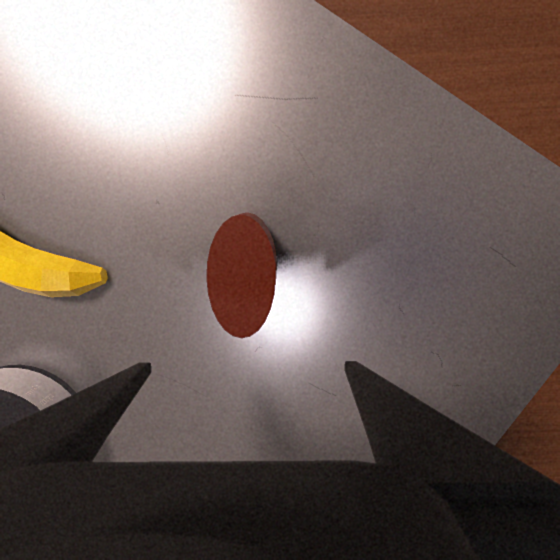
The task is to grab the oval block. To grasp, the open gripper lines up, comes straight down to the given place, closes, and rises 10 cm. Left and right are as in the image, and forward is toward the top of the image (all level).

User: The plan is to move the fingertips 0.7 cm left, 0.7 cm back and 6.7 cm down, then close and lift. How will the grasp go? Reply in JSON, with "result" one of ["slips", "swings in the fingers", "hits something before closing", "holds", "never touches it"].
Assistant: {"result": "slips"}
